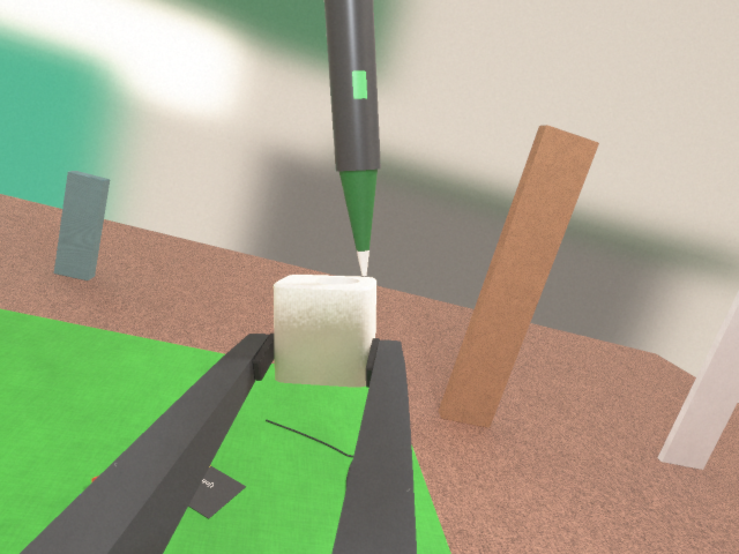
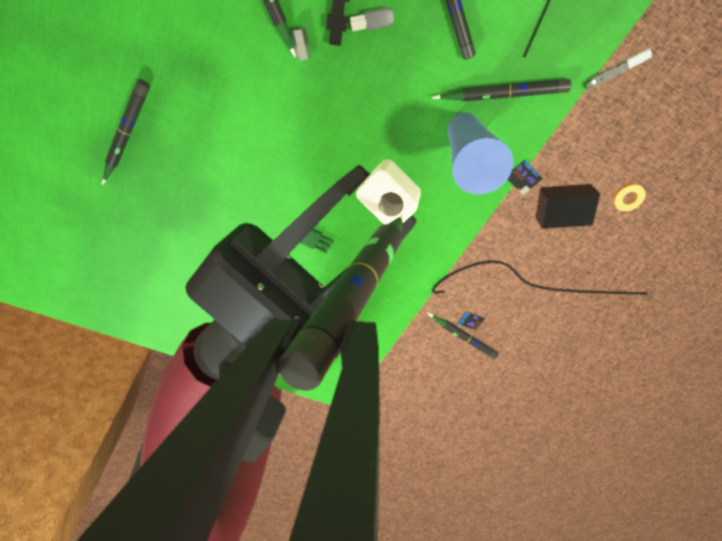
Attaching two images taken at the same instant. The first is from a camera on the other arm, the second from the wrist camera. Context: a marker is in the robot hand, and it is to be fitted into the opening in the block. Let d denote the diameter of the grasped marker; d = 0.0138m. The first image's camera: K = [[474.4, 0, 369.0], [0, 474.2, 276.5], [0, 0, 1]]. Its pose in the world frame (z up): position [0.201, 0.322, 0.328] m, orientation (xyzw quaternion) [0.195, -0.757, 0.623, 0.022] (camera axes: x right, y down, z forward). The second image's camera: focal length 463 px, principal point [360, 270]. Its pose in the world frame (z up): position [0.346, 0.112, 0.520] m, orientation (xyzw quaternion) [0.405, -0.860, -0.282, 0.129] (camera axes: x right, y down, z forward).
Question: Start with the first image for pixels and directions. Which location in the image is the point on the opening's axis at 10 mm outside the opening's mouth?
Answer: [337, 249]

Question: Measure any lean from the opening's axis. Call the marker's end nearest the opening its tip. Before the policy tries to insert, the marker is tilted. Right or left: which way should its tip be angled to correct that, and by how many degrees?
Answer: Left, 4 degrees

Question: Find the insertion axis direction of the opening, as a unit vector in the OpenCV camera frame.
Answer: [-0.02, 0.99, 0.16]

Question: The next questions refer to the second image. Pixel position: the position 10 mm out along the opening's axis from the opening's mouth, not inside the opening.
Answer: [388, 209]

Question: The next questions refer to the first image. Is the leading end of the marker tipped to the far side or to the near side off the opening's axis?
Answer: far side

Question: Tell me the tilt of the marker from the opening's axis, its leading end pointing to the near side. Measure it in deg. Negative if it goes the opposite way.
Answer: -5

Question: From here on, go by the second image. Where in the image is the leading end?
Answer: [402, 215]

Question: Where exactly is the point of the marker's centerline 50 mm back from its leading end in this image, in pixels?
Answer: [380, 249]

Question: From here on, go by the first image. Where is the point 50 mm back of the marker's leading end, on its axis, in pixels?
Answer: [355, 111]

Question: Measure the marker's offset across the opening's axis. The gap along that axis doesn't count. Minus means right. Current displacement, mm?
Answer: -8.7 mm

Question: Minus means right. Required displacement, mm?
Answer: 8.7 mm

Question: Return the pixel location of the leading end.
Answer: [364, 275]

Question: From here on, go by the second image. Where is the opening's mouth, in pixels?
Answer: [390, 204]

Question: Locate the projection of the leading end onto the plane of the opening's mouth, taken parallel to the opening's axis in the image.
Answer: [402, 214]

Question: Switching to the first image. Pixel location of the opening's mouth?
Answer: [337, 280]

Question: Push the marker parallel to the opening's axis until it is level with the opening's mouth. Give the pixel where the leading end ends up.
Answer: [364, 281]

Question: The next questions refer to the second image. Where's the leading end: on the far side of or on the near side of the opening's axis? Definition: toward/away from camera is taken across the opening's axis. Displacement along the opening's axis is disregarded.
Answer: far side
